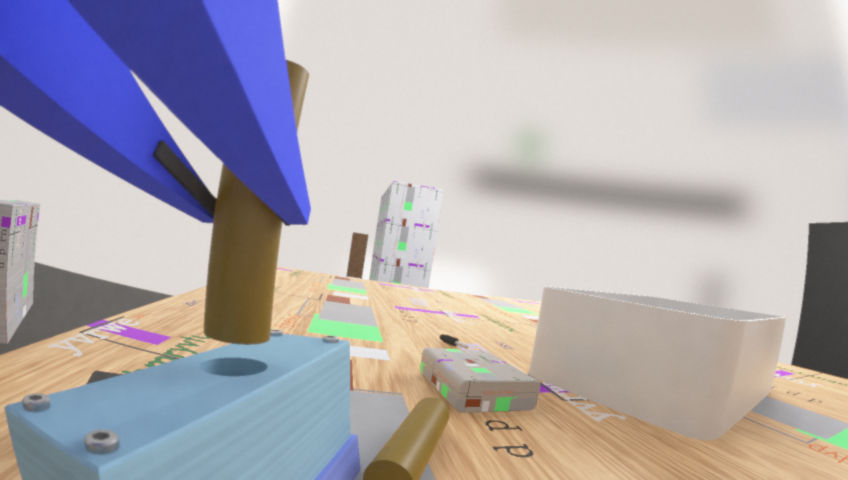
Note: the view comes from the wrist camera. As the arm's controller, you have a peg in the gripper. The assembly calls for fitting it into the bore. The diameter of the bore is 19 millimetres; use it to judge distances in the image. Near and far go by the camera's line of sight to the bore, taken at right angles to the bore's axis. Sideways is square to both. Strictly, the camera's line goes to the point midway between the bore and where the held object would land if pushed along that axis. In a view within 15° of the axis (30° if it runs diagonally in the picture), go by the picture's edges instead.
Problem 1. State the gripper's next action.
Swing the peg's back end 4° left and 3° away from the camera, pivoting on its tip. Move the peg 1 mm left. Then slide it straight in.
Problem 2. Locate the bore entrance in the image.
(233, 366)
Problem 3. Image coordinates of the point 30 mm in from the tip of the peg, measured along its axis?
(247, 221)
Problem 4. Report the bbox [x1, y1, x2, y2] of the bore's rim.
[199, 357, 267, 376]
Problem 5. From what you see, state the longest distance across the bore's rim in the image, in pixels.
68 px
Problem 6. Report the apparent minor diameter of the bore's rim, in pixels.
19 px
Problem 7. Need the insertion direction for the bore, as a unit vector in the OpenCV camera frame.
[-0.03, 1.00, -0.05]
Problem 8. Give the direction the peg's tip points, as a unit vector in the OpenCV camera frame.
[-0.13, 0.99, -0.03]
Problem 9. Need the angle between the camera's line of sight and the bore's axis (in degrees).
74°
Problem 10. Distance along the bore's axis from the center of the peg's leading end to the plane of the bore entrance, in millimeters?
9 mm
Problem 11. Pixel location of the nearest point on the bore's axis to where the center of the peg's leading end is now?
(232, 334)
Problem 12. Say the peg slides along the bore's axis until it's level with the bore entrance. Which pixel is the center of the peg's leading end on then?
(237, 365)
